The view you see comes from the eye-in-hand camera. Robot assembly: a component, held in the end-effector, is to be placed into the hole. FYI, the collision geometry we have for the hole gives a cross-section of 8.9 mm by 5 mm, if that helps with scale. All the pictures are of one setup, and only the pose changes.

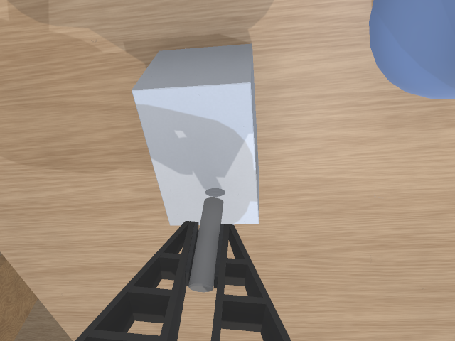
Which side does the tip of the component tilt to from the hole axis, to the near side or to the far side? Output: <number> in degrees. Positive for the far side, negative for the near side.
0
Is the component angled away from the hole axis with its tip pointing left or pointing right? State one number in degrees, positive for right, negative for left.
0
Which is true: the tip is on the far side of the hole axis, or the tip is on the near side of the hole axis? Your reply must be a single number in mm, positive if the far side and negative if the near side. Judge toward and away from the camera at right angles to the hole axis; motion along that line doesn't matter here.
+0.1
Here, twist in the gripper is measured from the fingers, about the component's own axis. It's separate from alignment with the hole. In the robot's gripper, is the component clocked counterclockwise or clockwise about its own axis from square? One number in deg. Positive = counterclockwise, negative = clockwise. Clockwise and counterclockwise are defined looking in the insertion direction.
0
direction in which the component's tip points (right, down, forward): [0.07, -0.61, 0.79]

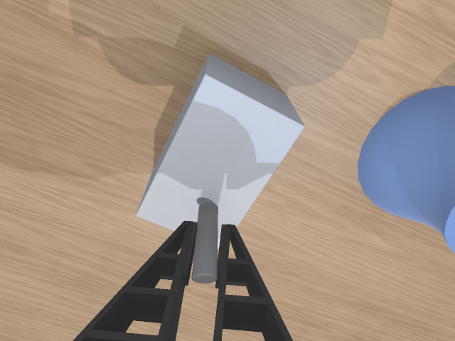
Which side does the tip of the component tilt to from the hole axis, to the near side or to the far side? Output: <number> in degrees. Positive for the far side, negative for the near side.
+2
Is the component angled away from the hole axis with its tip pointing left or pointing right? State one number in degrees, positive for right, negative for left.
0
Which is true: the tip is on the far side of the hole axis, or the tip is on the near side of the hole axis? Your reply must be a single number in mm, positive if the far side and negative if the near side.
+0.7
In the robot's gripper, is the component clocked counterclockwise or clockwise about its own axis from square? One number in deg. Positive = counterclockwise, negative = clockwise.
0
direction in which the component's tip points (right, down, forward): [-0.02, -0.45, 0.89]
